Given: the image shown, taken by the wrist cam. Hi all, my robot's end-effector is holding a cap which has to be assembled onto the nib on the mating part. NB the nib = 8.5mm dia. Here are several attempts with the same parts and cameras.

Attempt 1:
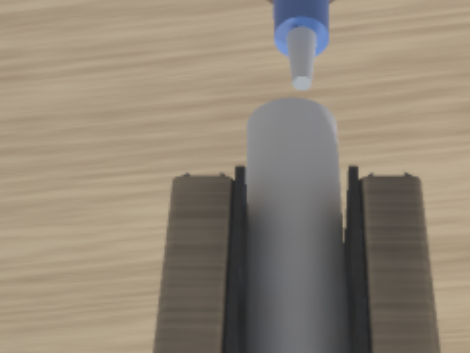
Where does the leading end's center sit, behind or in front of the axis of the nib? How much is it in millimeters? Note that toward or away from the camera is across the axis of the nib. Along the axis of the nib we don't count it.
behind, 0.6 mm
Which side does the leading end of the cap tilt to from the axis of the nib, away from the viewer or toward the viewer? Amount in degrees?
toward, 5 degrees
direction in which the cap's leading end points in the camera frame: [-0.03, -0.77, 0.63]
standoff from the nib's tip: 7.4 mm

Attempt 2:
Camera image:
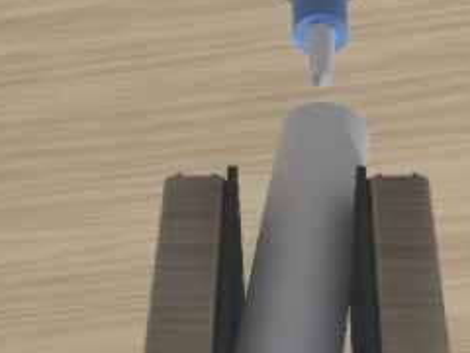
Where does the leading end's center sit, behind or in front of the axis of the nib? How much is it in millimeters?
behind, 2.5 mm
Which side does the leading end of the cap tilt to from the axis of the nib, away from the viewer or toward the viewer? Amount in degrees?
away, 1 degree
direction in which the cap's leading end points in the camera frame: [0.13, -0.70, 0.70]
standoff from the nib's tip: 7.5 mm

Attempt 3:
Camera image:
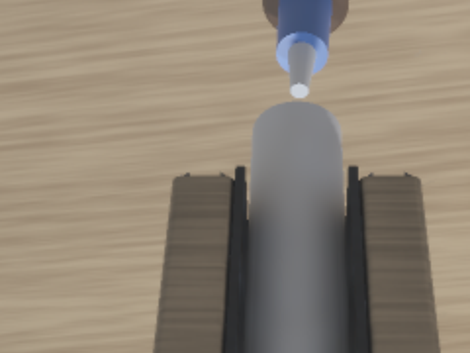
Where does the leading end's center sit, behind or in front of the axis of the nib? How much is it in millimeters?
in front, 2.4 mm
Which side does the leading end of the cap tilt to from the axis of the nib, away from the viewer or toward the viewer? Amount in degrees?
toward, 7 degrees
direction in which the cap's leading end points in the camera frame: [0.00, -0.71, 0.70]
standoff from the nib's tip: 12.5 mm

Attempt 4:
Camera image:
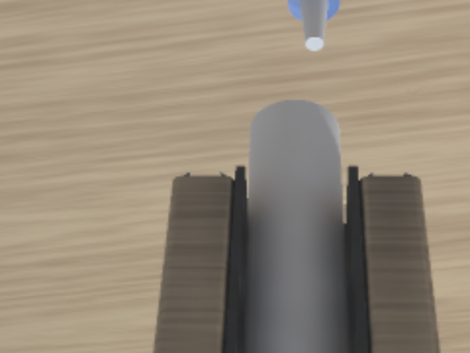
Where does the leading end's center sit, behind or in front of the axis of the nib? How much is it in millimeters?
behind, 0.2 mm
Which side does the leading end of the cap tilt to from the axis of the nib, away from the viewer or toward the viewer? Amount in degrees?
toward, 2 degrees
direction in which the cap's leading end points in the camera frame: [-0.01, -0.74, 0.67]
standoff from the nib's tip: 16.9 mm

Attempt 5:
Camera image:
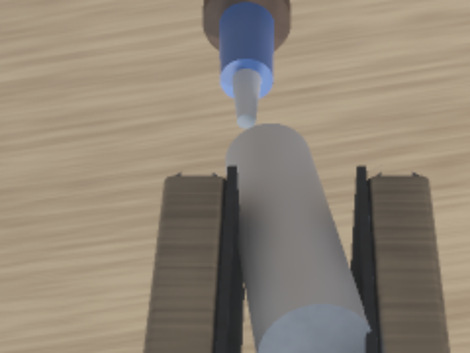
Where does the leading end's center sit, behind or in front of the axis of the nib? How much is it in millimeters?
behind, 1.0 mm
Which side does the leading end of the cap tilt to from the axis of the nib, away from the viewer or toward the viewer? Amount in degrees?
away, 15 degrees
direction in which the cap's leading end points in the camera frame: [-0.14, -0.44, 0.89]
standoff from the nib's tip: 7.1 mm

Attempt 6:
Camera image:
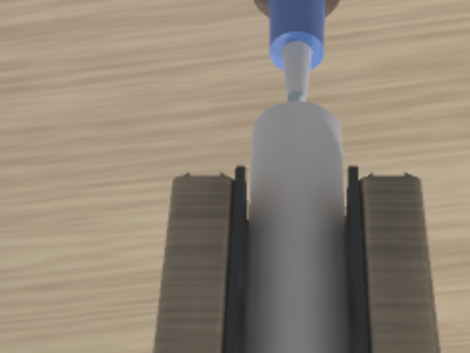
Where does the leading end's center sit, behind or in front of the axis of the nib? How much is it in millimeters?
0.0 mm
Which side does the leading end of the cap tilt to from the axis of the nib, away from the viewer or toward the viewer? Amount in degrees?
0 degrees
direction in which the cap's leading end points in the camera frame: [0.00, -0.71, 0.70]
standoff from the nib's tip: 6.5 mm

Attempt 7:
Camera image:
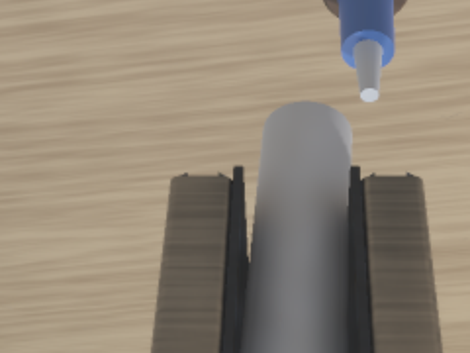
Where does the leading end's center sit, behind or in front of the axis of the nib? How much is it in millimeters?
in front, 2.3 mm
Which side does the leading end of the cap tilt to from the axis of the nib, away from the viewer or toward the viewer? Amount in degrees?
0 degrees
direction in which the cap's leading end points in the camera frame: [0.05, -0.71, 0.70]
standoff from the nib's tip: 9.4 mm
